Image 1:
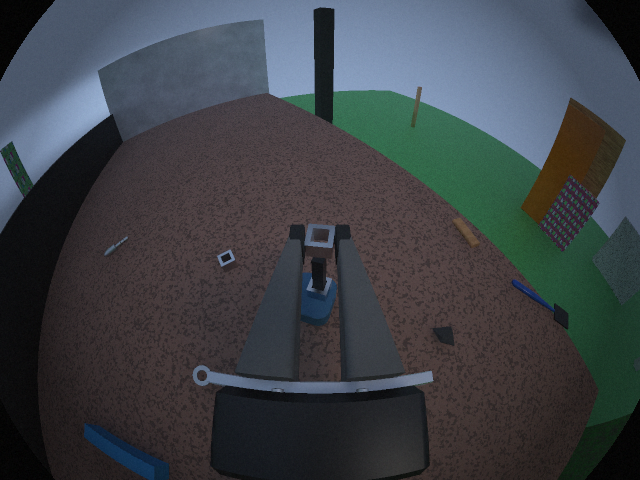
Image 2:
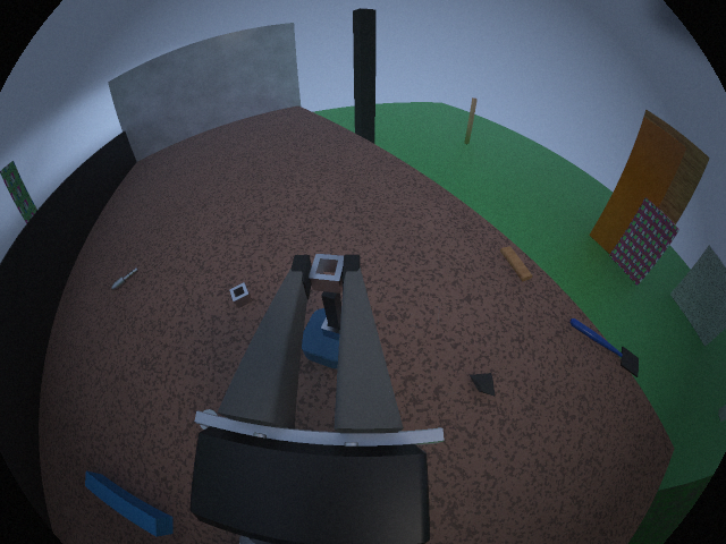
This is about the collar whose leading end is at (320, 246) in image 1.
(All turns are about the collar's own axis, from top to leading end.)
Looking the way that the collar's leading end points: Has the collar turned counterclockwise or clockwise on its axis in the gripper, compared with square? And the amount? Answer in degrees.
clockwise, 8.3 deg
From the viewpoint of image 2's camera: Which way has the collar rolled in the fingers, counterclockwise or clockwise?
clockwise
